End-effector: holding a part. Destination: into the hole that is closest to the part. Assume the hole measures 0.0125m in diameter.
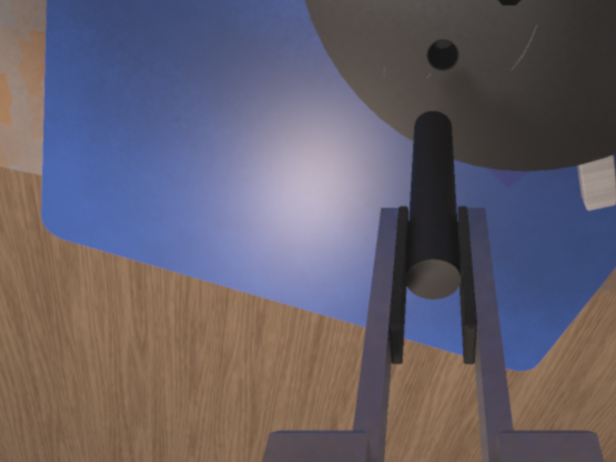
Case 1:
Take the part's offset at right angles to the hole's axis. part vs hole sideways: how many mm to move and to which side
4.0 mm, right

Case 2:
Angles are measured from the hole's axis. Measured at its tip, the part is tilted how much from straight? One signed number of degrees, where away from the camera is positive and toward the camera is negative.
-2°
